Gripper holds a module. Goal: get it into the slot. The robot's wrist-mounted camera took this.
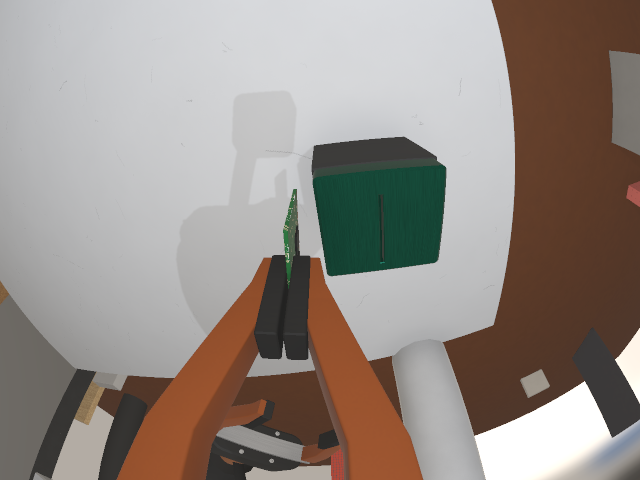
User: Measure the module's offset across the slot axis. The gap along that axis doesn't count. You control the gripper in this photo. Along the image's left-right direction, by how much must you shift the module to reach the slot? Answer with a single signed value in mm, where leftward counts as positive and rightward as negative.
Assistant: -43.6 mm
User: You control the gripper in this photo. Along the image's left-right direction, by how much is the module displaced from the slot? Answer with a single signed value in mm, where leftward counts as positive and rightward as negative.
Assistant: +43.6 mm
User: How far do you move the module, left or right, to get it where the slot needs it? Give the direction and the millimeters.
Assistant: 43.6 mm right
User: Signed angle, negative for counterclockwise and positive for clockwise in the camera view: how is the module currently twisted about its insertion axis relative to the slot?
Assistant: 8°
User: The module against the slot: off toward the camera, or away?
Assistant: toward the camera
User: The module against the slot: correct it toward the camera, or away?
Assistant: away
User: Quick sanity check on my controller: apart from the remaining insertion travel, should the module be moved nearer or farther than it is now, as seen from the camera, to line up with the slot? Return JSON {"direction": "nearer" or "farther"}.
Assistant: {"direction": "farther"}
